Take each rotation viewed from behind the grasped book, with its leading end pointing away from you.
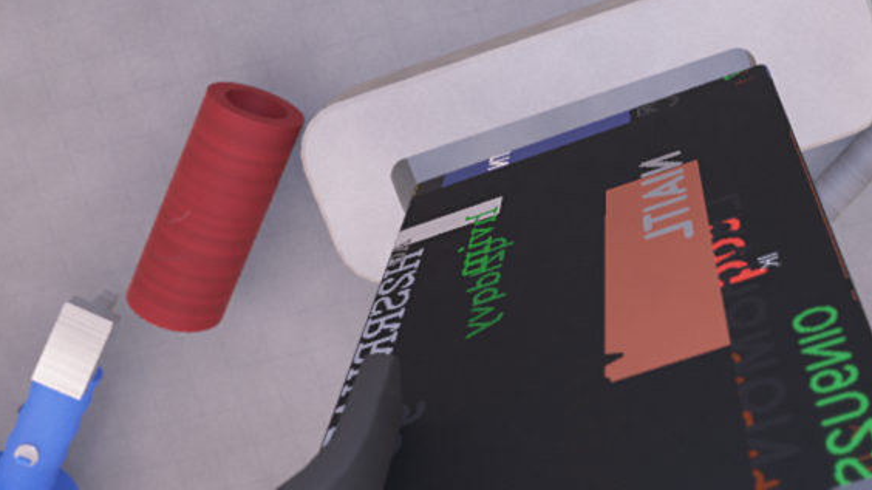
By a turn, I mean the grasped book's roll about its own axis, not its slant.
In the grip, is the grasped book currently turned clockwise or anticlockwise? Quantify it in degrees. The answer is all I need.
Anticlockwise, 20.8°
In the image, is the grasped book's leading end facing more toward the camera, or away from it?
Away
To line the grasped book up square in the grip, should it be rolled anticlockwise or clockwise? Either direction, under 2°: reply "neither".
Clockwise
